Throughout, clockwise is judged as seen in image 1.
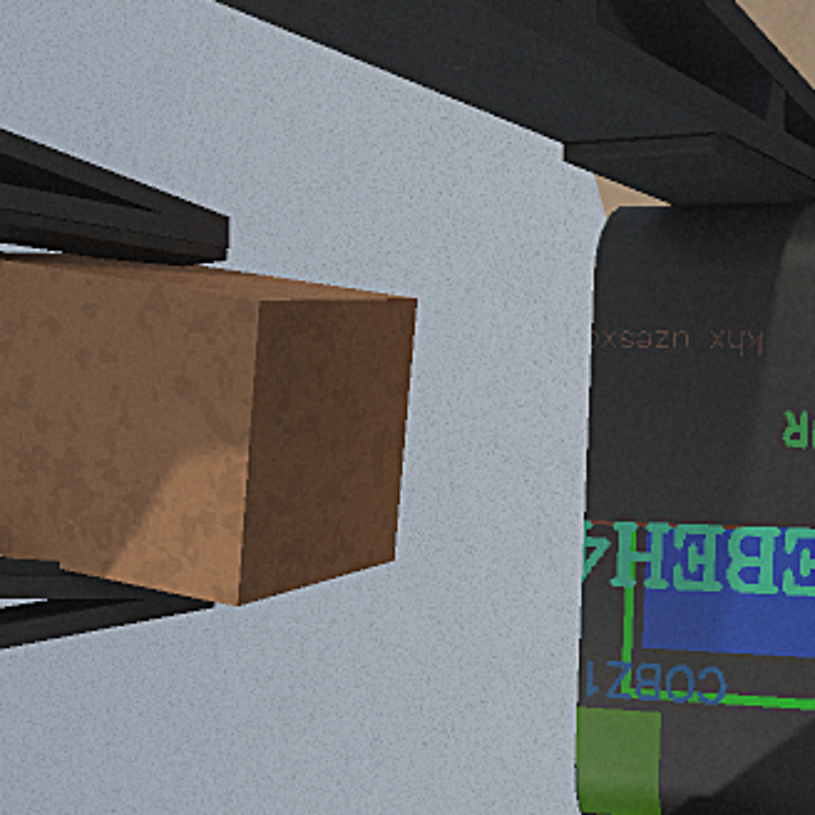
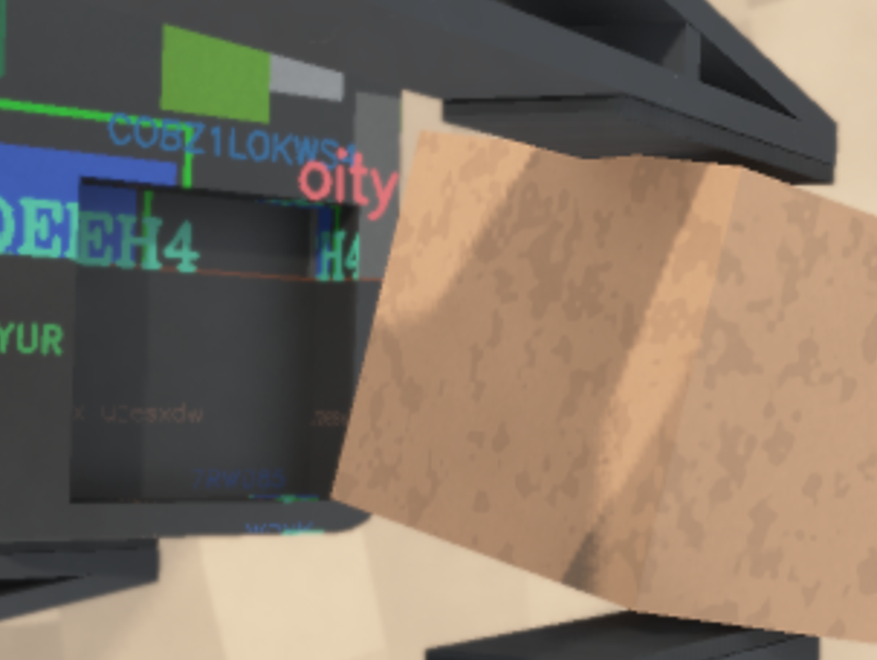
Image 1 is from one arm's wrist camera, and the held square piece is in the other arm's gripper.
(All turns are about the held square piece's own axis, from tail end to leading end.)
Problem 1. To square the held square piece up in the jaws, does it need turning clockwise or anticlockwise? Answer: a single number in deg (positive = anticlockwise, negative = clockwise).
-9
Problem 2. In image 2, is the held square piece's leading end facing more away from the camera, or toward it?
Away
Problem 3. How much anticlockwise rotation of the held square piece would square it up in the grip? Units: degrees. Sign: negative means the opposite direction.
-9
